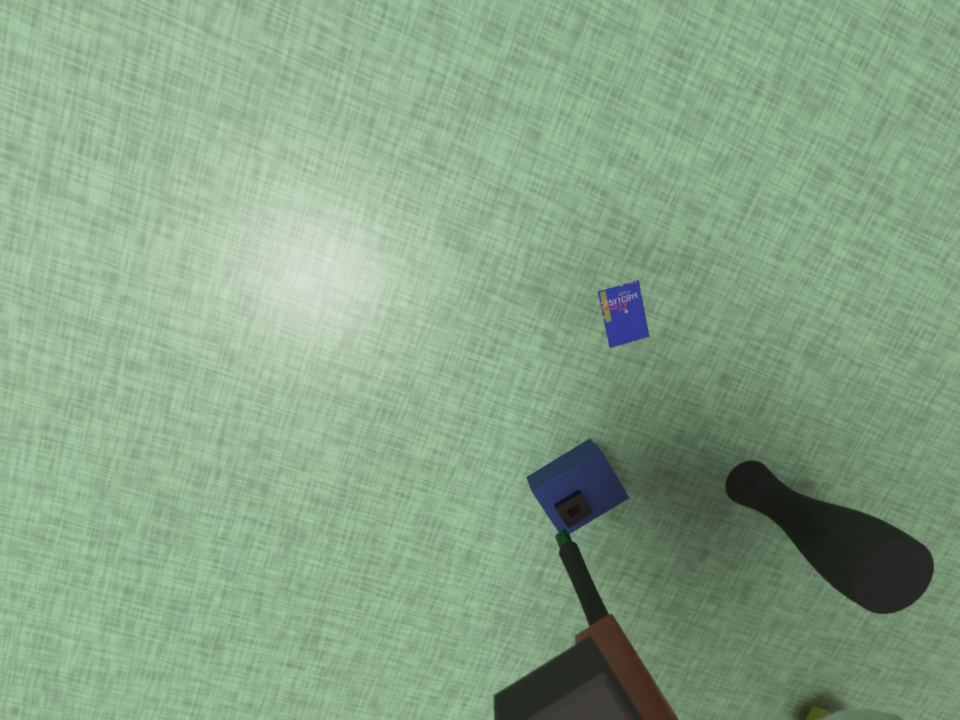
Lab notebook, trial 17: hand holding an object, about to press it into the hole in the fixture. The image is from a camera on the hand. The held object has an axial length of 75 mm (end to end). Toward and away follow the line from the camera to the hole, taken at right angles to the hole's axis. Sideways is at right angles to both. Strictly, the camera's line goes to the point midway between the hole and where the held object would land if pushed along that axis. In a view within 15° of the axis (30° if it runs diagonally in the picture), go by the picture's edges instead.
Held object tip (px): (562, 535)
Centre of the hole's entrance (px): (574, 511)
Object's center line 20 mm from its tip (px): (573, 561)
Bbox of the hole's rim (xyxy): [567, 504, 581, 517]
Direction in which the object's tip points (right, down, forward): [0.01, 0.00, 1.00]
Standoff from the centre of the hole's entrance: 12 mm
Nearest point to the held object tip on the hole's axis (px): (583, 527)
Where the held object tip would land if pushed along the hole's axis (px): (554, 519)

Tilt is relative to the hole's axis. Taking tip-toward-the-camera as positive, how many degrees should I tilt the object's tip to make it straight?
11 degrees

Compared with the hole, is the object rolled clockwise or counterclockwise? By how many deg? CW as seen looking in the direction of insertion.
11° counterclockwise

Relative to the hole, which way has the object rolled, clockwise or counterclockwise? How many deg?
11° counterclockwise

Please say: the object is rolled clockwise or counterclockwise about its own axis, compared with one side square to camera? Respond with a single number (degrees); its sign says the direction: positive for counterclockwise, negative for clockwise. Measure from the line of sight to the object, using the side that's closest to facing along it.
+20

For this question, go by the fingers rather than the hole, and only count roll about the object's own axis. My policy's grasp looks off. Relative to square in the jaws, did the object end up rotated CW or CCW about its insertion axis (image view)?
CCW
